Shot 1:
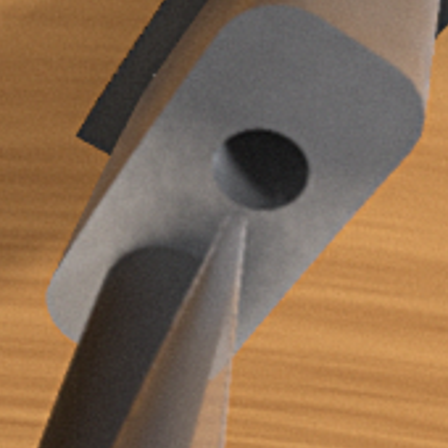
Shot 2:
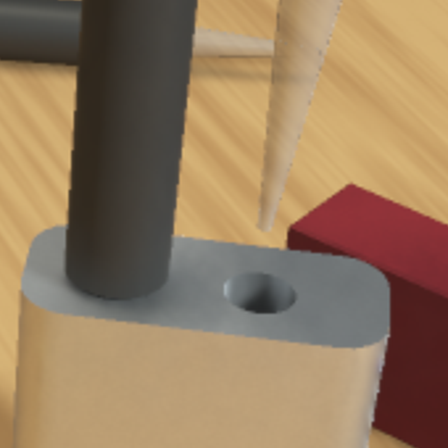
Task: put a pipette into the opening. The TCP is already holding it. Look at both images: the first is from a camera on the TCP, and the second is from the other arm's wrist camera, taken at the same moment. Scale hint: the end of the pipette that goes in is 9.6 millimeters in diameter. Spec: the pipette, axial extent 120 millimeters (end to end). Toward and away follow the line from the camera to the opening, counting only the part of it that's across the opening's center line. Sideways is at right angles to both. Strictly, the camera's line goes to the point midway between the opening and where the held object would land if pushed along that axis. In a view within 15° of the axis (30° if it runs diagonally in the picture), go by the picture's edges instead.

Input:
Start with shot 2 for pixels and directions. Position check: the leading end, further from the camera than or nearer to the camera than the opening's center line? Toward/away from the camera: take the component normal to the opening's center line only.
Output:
Further
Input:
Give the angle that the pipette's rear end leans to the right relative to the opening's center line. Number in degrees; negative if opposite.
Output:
3.0
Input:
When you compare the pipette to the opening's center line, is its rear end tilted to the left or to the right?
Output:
Right
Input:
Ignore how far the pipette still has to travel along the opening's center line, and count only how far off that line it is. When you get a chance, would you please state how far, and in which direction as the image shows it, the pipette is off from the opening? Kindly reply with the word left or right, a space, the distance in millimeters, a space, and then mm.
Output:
left 1 mm
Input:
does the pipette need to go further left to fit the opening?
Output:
no
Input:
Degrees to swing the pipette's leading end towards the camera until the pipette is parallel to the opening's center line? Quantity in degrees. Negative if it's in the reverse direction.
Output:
-0.8
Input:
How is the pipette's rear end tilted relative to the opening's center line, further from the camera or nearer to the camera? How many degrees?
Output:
0.8° further
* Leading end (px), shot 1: (236, 221)
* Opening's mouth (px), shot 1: (260, 170)
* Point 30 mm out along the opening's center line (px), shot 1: (209, 341)
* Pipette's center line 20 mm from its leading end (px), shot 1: (202, 333)
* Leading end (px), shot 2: (264, 228)
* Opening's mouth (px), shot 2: (259, 292)
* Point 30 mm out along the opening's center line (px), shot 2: (286, 99)
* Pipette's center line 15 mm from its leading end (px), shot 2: (283, 130)
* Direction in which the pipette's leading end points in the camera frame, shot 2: [-0.16, 0.80, 0.58]
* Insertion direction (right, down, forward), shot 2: [-0.11, 0.80, 0.59]
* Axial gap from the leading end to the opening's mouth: 10 mm
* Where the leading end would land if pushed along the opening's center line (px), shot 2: (255, 289)
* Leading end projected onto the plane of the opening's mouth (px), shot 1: (252, 171)
